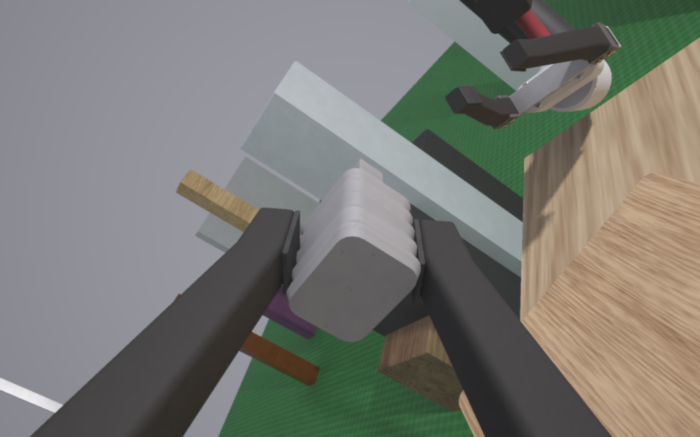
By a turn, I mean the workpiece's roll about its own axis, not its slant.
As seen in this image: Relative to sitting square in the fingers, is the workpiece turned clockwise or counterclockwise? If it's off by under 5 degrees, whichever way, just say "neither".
Clockwise

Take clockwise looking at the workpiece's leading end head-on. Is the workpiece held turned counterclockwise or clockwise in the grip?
Counterclockwise
